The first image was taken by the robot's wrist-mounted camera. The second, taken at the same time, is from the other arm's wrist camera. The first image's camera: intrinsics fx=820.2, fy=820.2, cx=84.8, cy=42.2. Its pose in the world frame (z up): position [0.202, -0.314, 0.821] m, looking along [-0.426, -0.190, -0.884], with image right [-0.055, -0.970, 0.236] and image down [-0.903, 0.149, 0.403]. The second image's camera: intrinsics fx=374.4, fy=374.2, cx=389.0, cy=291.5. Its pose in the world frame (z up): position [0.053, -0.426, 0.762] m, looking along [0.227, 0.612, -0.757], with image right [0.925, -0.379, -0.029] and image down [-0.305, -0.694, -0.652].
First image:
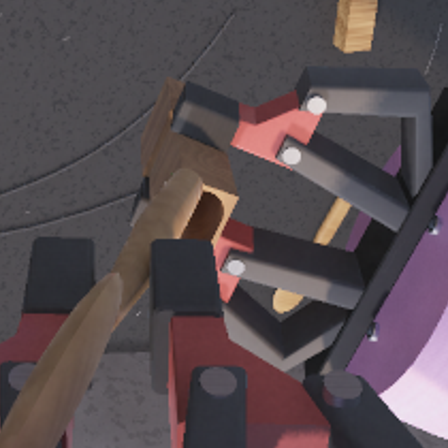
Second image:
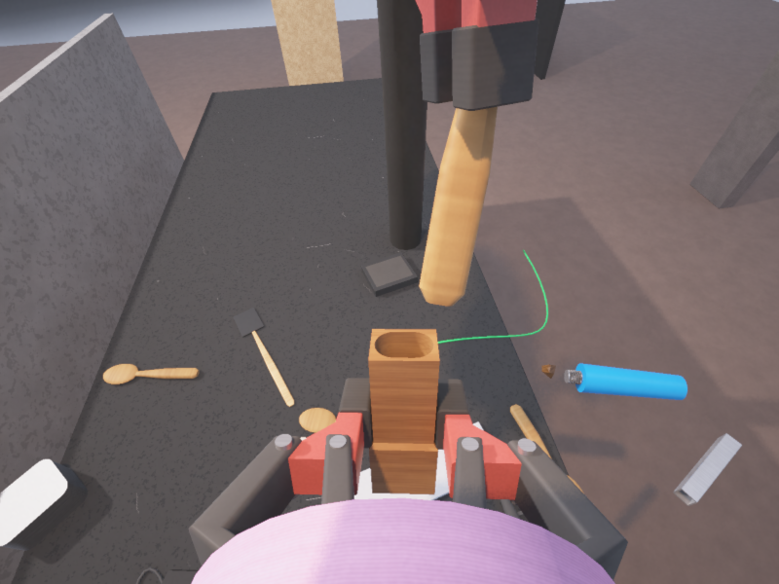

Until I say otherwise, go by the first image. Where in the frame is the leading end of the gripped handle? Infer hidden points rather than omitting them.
(182, 192)
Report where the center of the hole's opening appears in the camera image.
(195, 221)
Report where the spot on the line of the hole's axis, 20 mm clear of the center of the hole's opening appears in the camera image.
(202, 269)
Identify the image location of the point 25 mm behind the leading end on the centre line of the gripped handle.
(163, 222)
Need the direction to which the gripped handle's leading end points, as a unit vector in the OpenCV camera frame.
[0.27, -0.06, 0.96]
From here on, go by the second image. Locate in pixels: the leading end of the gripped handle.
(439, 302)
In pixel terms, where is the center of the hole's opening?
(403, 344)
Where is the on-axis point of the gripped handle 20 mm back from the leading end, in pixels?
(452, 235)
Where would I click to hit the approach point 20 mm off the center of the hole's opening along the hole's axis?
(404, 285)
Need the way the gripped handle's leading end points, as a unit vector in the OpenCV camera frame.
[-0.15, 0.96, 0.26]
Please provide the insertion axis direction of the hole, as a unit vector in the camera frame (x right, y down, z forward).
[0.02, 0.85, 0.53]
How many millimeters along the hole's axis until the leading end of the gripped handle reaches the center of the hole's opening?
9 mm
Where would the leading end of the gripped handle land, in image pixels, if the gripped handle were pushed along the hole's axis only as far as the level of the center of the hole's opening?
(437, 327)
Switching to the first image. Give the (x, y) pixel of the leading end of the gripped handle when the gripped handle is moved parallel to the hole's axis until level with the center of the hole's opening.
(180, 174)
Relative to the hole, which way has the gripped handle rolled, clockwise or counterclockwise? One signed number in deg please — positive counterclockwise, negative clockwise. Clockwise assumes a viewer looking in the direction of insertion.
-2
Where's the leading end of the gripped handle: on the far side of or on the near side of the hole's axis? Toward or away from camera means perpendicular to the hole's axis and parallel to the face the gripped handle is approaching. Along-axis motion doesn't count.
near side
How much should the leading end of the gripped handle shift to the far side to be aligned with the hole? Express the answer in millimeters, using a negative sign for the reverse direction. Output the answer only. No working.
13
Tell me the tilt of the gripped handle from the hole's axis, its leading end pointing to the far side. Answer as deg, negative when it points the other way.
17
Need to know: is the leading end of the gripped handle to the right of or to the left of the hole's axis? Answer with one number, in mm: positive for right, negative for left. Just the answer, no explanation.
-2
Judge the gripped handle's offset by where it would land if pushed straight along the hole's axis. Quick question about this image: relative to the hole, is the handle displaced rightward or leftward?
It's displaced leftward.
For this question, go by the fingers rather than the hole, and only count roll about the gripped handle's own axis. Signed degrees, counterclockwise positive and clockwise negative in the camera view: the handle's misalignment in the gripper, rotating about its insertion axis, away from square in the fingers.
-24°
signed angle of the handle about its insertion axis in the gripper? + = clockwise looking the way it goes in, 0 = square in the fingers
+24°
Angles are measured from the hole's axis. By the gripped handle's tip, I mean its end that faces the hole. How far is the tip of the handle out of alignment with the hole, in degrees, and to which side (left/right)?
10 degrees, right
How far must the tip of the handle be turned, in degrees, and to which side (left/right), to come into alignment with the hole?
10 degrees, left
